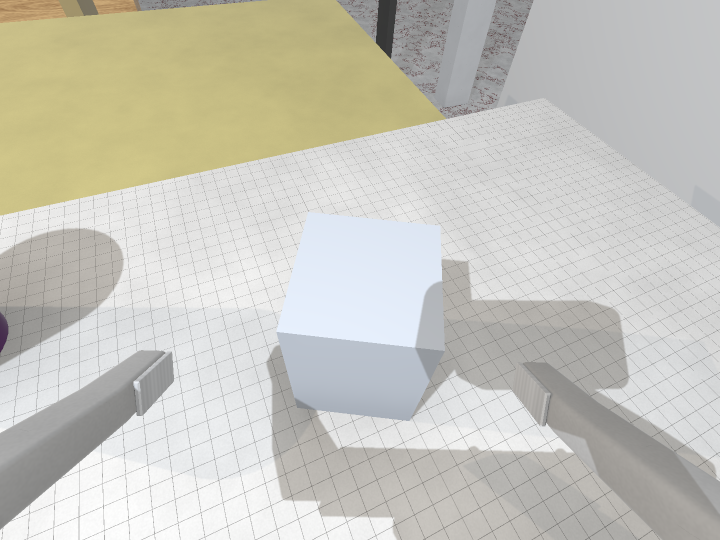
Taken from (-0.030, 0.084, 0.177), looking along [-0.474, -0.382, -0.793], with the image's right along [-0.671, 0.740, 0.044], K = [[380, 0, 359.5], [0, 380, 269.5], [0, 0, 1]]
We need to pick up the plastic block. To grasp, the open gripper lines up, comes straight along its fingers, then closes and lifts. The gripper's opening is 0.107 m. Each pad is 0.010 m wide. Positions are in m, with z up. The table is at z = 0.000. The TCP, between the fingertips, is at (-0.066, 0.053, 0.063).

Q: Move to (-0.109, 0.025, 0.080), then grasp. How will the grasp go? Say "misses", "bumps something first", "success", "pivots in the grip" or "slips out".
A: misses
